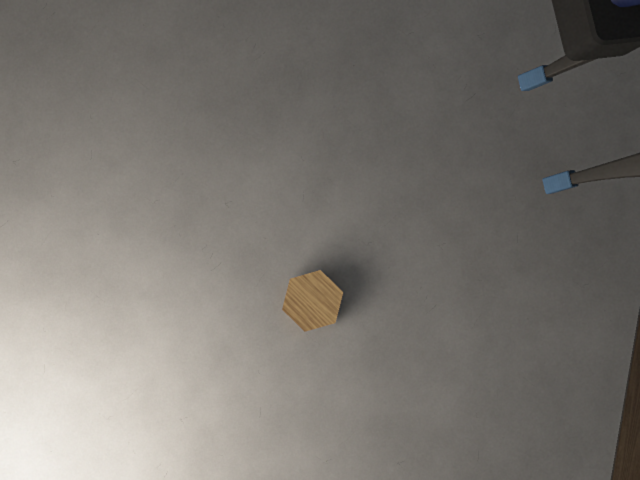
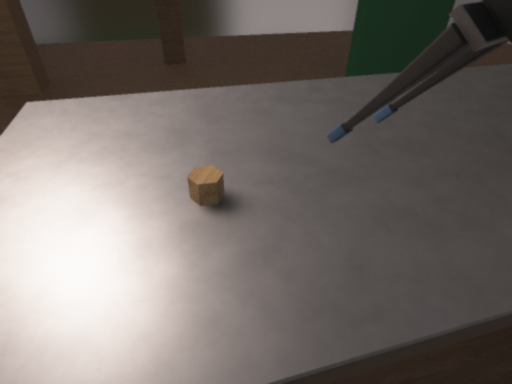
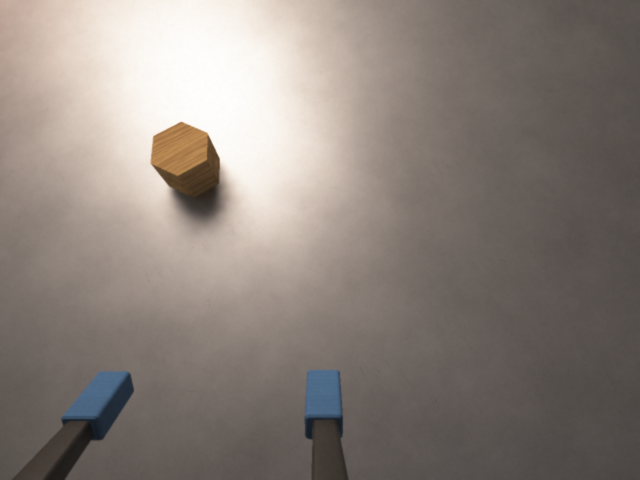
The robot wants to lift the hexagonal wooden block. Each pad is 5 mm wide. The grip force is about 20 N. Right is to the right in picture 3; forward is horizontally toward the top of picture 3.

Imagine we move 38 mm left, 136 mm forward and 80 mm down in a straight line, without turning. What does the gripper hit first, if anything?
Nothing
